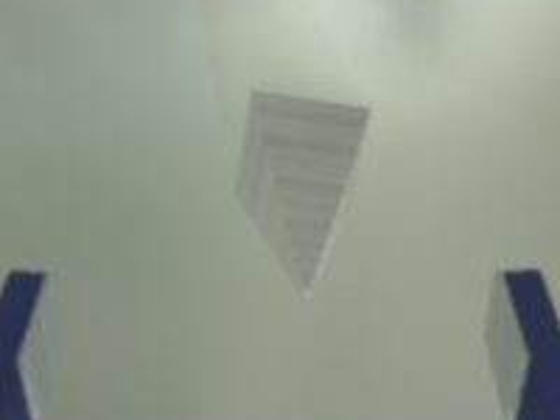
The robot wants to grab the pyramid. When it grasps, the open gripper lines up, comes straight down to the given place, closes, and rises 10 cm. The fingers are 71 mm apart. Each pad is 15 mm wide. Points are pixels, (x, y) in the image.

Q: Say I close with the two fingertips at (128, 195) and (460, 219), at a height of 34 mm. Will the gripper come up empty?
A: No
